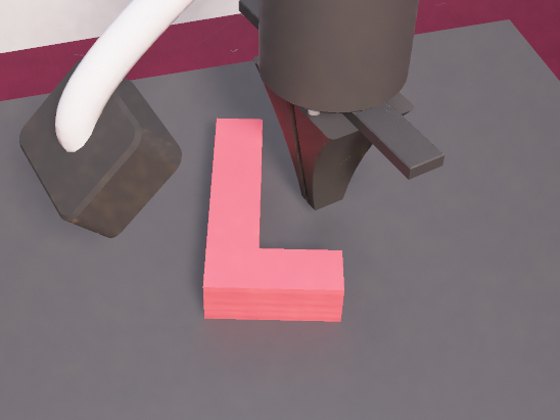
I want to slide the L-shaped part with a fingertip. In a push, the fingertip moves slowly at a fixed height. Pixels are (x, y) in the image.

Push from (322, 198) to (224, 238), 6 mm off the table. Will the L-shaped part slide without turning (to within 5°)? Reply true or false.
false
